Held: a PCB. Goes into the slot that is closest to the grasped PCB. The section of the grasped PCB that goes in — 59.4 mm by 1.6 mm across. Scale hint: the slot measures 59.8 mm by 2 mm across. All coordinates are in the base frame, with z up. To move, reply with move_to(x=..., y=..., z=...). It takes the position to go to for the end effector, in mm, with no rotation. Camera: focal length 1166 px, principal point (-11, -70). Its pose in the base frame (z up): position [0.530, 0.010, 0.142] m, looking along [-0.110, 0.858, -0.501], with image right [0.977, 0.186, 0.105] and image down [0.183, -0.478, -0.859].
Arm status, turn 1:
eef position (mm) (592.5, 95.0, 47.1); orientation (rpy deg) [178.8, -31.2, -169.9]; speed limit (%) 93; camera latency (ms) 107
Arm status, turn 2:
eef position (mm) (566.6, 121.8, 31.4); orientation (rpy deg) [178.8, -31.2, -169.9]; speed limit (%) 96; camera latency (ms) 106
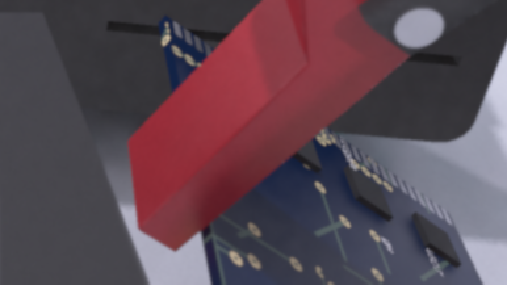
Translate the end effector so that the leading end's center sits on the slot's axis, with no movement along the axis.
move_to(x=566.7, y=121.8, z=31.5)

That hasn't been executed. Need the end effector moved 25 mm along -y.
move_to(x=566.6, y=96.8, z=31.4)

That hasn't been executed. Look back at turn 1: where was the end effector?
(592.5, 95.0, 47.1)
